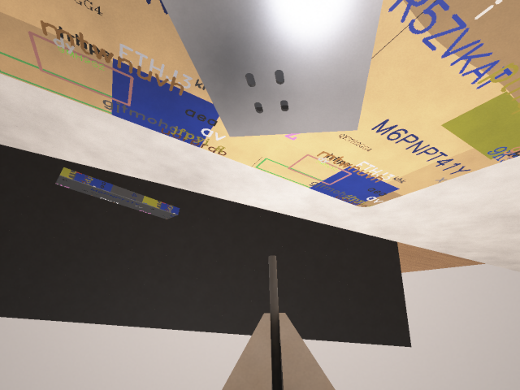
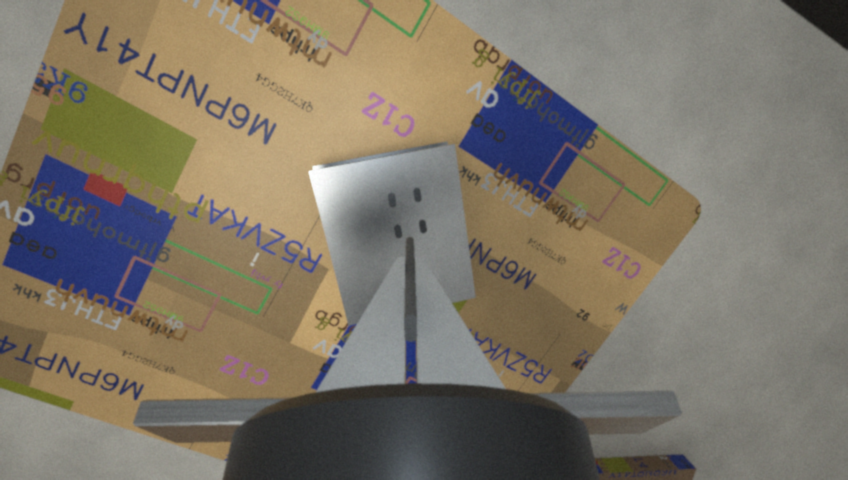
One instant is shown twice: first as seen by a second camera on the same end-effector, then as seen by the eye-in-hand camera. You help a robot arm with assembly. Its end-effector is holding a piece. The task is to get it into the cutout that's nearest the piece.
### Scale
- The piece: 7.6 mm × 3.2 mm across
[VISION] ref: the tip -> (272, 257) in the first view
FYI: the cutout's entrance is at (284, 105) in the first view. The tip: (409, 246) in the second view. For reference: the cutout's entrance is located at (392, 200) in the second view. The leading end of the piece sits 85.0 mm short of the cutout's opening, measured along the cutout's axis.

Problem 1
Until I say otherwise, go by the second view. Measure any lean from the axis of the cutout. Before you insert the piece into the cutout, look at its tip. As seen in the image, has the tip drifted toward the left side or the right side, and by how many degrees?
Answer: The right side, 7 degrees

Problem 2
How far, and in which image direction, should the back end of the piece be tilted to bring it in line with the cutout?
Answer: 7° to the right

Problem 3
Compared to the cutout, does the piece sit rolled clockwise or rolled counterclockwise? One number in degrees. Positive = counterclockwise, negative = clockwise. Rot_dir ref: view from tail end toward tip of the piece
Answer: -9
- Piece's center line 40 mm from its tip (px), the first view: (276, 373)
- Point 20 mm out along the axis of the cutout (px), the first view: (282, 134)
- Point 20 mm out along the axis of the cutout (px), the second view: (395, 207)
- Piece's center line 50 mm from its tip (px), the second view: (410, 308)
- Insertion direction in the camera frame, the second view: [-0.14, -0.31, 0.94]
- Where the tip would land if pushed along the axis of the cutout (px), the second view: (392, 200)
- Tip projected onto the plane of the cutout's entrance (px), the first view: (284, 105)

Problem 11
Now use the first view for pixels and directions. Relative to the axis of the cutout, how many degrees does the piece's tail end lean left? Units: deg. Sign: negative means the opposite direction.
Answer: -7
